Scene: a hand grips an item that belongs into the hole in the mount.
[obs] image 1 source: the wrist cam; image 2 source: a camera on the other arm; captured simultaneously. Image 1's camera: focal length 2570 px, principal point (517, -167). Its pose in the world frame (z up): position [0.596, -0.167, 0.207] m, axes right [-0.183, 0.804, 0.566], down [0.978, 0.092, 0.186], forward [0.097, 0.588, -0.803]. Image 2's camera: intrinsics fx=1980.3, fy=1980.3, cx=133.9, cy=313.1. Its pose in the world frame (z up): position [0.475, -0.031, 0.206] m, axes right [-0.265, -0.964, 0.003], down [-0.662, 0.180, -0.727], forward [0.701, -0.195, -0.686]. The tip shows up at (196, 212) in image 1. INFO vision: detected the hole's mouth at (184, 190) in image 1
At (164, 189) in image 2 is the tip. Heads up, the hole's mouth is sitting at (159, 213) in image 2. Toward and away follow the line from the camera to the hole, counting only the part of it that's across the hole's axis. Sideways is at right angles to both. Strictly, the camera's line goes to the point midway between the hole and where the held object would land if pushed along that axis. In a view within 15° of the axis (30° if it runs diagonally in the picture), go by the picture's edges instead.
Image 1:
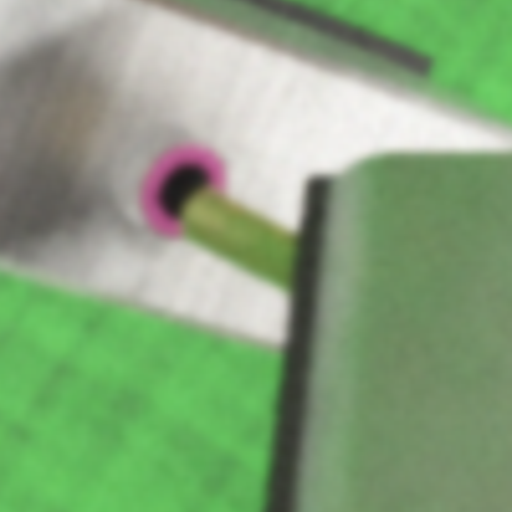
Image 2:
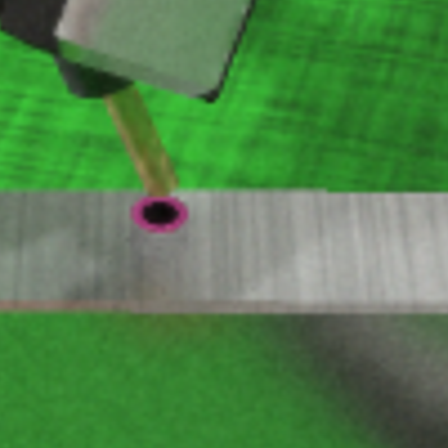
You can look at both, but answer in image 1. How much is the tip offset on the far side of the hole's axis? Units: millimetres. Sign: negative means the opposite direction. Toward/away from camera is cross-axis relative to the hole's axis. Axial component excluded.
-0.3

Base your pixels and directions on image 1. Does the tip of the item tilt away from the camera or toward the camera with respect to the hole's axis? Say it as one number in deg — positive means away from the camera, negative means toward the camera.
-20.1

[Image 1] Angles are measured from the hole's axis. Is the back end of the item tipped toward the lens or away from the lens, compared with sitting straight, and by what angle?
Away from the lens, 20.1°

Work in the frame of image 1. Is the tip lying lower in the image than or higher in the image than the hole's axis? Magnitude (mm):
lower, 0.8 mm
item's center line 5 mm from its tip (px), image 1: (250, 240)
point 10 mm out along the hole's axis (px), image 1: (256, 236)
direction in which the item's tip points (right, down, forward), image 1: [-0.79, -0.30, 0.54]
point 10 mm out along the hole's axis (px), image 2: (160, 145)
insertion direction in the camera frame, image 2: [0.00, 0.73, 0.69]
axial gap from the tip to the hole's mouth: 3.1 mm
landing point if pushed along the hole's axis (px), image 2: (164, 209)
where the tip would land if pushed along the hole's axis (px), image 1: (174, 198)
